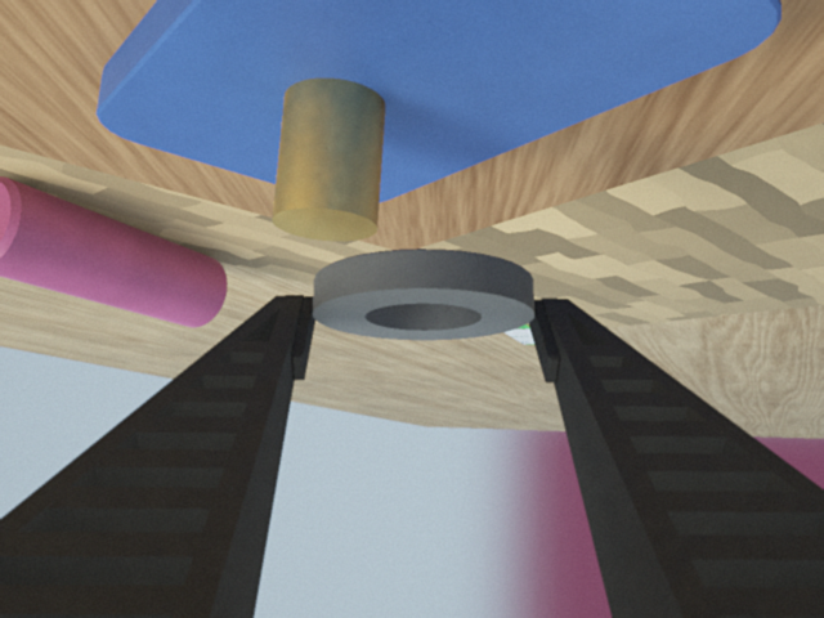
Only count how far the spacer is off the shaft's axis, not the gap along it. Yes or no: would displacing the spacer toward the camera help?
Yes
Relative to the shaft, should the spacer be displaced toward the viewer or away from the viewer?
Toward the viewer
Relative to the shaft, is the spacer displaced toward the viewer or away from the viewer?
Away from the viewer
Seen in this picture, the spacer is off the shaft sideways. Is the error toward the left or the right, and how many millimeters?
Toward the right, 18.8 mm
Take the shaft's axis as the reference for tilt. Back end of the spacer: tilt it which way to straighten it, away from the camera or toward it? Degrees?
Away from the camera, 2°
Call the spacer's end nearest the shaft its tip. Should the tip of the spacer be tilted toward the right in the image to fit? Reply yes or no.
yes
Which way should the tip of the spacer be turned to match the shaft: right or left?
Right
